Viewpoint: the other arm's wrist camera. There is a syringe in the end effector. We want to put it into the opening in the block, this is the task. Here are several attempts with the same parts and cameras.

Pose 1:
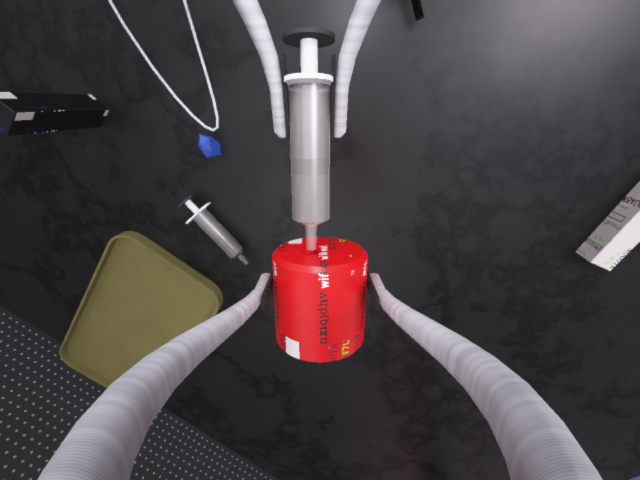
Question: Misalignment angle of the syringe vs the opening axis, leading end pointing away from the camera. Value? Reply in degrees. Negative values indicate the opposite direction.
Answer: 0
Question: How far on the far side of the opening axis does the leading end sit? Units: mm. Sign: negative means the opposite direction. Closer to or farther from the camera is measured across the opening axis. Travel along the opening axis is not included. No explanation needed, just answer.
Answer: -0.1
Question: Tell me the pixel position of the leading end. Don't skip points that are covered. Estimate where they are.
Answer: (311, 248)
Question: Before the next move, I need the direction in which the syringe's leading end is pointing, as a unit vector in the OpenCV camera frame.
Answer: [0.00, 0.95, 0.31]

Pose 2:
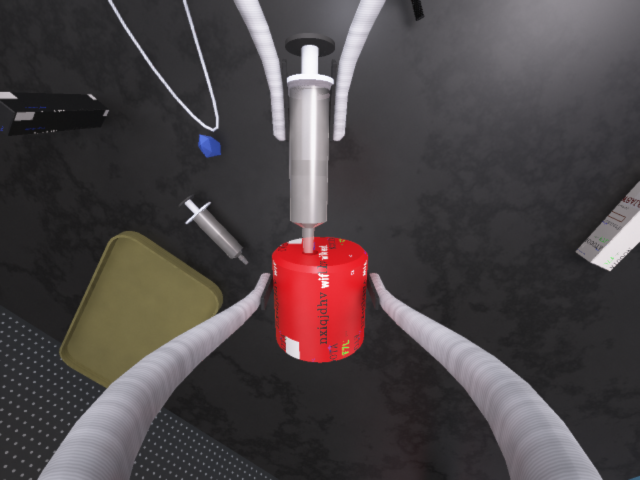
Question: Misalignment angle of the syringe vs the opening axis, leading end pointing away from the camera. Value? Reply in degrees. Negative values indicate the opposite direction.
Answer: -5
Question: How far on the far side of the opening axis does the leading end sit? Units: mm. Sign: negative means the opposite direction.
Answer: -2.2
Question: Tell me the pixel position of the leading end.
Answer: (308, 251)
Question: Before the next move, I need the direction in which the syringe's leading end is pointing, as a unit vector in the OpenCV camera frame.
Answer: [-0.02, 0.98, 0.22]

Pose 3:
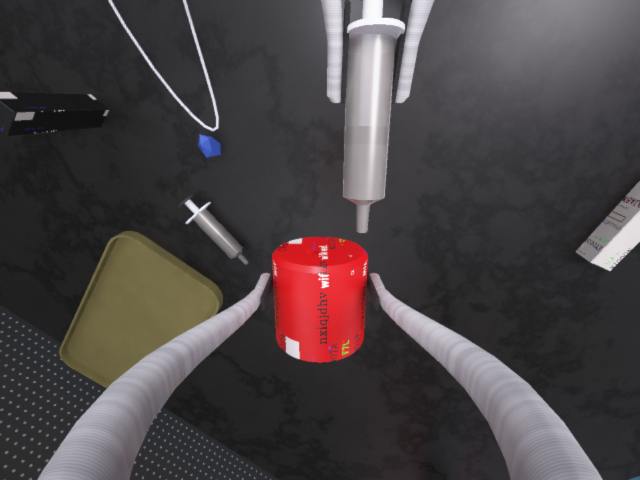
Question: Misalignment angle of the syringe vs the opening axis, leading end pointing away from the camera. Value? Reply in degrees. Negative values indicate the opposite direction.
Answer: 0
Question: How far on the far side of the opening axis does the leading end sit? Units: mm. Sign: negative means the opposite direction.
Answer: -11.0
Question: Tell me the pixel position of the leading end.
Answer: (361, 231)
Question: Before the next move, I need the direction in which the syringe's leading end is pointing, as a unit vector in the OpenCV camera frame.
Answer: [0.00, 0.95, 0.30]
